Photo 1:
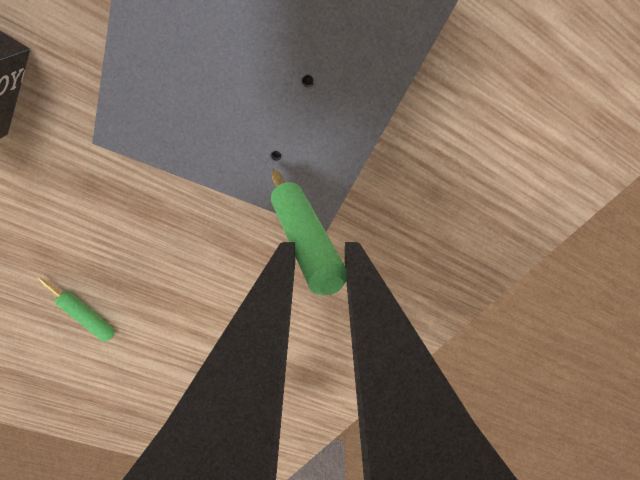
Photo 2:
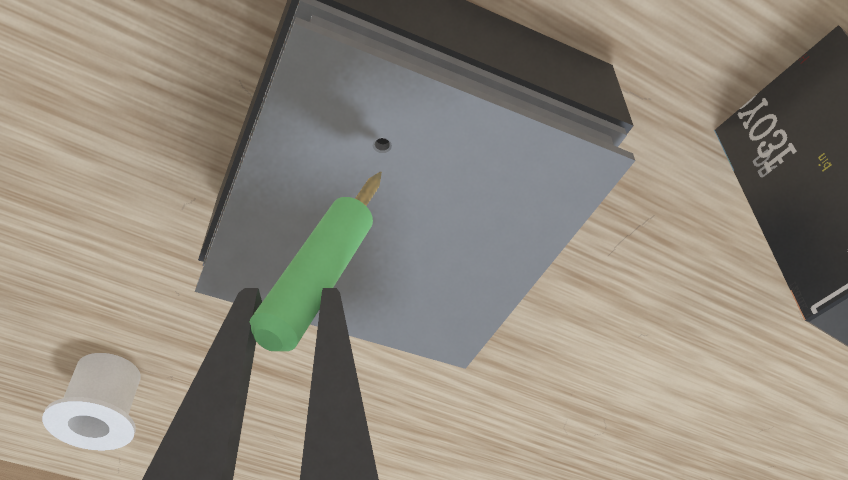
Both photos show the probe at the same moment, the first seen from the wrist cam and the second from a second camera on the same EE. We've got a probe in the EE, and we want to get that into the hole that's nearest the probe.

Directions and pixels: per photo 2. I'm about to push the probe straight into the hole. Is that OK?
No. Swing the probe's back end 19° to the right, pivoting on its leading end. Then guide it straight in.
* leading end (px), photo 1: (273, 169)
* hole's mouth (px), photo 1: (276, 156)
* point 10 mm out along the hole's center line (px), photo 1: (273, 169)
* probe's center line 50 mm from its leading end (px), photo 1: (324, 271)
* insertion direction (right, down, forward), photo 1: [0.00, -0.59, 0.81]
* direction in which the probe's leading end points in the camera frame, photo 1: [-0.32, -0.60, 0.73]
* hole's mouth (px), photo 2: (382, 145)
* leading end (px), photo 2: (380, 172)
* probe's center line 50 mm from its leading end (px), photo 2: (280, 321)
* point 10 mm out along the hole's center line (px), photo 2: (380, 171)
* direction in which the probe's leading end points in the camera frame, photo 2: [0.32, -0.61, 0.73]
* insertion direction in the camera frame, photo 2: [0.00, -0.69, 0.73]
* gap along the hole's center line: 10.0 mm
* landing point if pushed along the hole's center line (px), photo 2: (382, 146)
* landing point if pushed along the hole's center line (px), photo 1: (275, 156)
